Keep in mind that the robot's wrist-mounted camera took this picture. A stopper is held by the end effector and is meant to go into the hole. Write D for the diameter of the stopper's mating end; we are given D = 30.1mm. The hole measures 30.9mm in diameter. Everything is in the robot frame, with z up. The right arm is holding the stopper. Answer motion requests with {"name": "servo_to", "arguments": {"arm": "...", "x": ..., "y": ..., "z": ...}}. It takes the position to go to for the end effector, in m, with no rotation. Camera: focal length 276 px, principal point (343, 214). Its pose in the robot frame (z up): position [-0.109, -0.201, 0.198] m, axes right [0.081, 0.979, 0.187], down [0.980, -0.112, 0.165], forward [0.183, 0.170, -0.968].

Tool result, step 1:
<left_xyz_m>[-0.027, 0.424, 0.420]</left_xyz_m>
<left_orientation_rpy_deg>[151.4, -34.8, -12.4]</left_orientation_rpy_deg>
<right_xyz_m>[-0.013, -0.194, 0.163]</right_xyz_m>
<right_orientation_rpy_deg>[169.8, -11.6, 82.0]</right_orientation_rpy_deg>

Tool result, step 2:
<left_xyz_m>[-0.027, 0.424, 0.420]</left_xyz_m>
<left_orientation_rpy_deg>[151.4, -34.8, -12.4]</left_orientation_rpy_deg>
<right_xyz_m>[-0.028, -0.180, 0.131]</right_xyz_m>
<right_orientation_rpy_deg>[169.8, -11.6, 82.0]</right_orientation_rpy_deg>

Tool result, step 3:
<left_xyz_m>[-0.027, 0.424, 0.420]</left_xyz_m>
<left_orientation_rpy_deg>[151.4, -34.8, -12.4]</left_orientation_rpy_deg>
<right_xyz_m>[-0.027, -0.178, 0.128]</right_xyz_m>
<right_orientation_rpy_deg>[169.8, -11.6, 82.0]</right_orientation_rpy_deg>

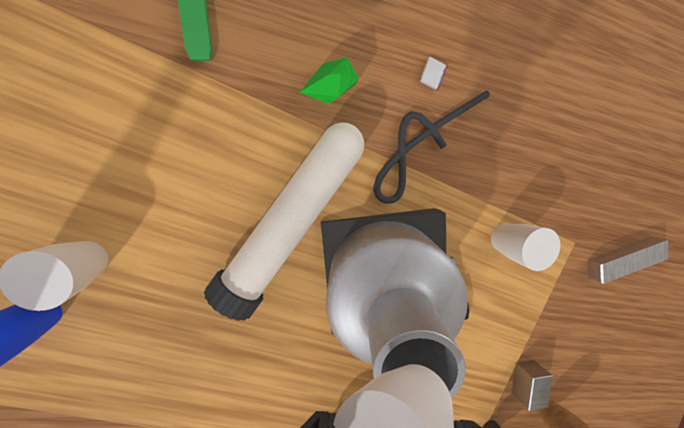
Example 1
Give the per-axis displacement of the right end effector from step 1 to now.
[-0.014, 0.016, -0.035]

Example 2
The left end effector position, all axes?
[-0.027, 0.424, 0.420]

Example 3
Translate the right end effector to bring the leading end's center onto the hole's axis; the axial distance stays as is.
{"name": "servo_to", "arguments": {"arm": "right", "x": -0.031, "y": -0.176, "z": 0.128}}

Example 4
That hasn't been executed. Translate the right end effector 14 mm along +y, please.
{"name": "servo_to", "arguments": {"arm": "right", "x": -0.027, "y": -0.164, "z": 0.128}}
